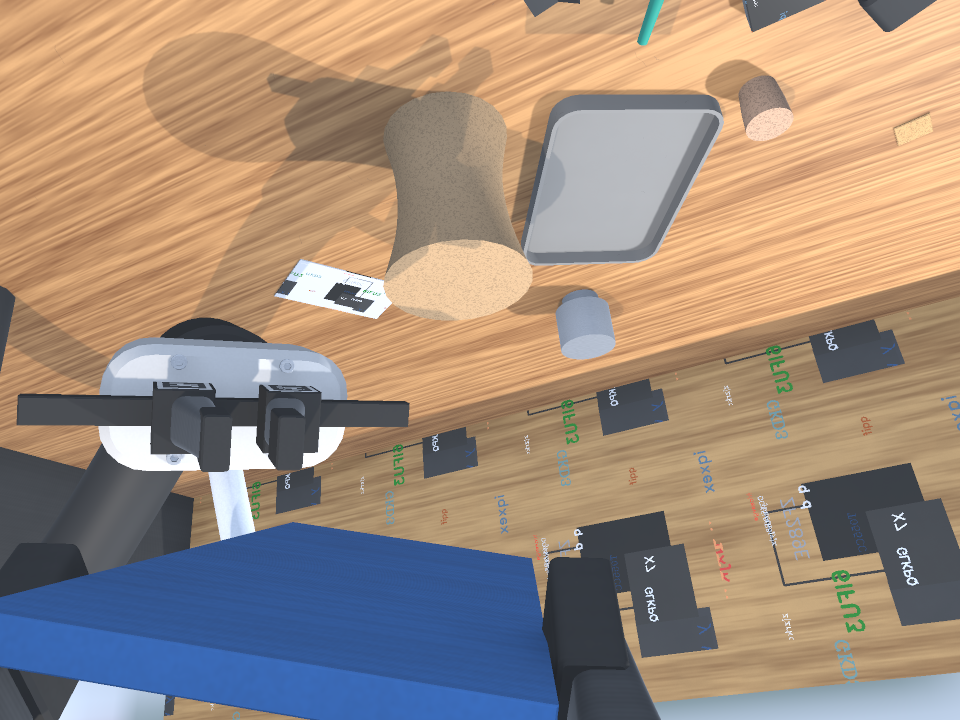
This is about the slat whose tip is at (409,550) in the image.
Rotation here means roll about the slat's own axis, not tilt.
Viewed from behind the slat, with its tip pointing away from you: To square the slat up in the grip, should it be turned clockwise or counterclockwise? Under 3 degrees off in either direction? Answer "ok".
counterclockwise
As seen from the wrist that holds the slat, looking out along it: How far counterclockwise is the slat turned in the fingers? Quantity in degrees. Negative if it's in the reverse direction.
-7
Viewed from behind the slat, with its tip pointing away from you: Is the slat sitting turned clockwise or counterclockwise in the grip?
clockwise
